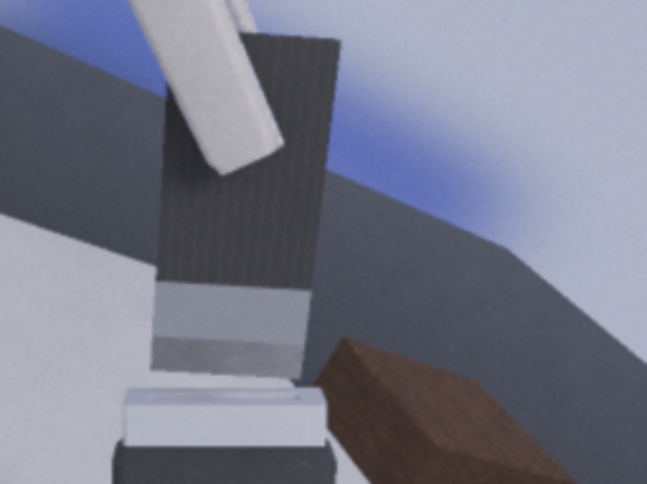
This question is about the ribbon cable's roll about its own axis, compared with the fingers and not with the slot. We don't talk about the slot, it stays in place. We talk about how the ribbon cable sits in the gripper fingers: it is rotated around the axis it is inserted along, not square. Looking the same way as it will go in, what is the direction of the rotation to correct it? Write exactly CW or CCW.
CW
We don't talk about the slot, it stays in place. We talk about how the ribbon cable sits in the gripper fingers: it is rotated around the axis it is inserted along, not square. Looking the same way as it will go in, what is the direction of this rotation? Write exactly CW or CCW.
CCW
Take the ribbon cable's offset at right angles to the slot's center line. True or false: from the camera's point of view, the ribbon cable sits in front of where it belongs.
True
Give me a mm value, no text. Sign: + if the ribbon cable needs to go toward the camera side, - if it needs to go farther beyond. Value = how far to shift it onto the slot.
-11.1
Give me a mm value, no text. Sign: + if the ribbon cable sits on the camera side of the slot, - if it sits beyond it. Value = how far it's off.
11.1
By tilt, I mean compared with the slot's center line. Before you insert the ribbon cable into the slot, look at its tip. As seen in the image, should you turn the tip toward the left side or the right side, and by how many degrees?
The right side, 4.5 degrees
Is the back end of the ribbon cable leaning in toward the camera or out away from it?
toward
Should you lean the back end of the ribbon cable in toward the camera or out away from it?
away
